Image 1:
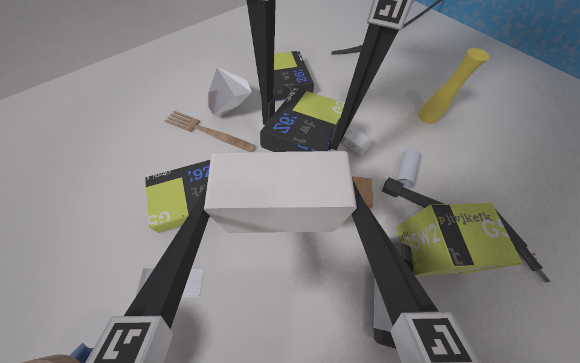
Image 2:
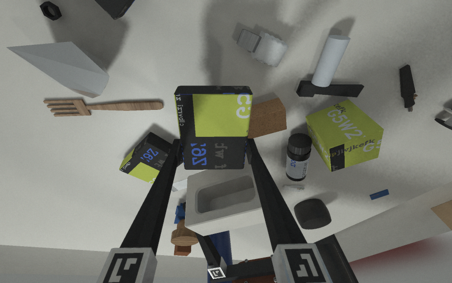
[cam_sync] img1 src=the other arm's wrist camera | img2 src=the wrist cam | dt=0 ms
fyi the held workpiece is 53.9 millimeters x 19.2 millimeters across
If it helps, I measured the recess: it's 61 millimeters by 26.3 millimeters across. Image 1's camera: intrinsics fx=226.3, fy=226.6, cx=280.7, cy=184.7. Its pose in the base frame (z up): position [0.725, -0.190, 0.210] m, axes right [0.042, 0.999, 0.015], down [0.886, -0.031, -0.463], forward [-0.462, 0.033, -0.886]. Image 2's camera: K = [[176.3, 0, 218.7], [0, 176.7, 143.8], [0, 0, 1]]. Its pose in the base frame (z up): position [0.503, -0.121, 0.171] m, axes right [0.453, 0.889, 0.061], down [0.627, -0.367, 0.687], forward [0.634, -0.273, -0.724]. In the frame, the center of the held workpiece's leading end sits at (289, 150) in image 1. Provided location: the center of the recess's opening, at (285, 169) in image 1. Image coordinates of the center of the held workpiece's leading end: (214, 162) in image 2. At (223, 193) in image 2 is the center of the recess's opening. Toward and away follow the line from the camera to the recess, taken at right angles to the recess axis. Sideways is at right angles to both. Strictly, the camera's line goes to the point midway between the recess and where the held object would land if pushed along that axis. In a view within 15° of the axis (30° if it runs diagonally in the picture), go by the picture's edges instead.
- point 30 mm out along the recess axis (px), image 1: (284, 133)
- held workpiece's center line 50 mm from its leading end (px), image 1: (311, 115)
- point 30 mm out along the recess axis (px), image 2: (209, 179)
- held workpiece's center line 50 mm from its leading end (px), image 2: (213, 113)
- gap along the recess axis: 27.3 mm
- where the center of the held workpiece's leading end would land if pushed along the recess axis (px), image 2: (225, 176)
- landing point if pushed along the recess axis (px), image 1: (290, 181)

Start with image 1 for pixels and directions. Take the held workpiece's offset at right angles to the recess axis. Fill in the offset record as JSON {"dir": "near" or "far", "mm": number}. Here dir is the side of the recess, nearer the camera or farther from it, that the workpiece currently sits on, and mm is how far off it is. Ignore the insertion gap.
{"dir": "far", "mm": 18.0}

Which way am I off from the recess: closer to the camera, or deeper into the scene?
Deeper into the scene.

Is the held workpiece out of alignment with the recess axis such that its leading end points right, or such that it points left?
left

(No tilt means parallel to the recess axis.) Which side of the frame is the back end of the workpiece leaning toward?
Right

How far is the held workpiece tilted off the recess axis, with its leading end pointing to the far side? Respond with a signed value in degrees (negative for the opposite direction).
-14

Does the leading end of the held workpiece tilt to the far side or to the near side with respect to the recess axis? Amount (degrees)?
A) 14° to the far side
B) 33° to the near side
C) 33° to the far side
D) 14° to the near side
D

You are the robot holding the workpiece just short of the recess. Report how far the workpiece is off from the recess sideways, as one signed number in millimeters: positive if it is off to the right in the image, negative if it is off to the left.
+3.6 mm

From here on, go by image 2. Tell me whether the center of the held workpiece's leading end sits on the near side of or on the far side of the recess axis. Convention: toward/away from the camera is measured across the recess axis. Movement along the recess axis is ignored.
far side

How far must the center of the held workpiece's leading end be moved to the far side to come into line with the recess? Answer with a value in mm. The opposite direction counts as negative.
-13.0
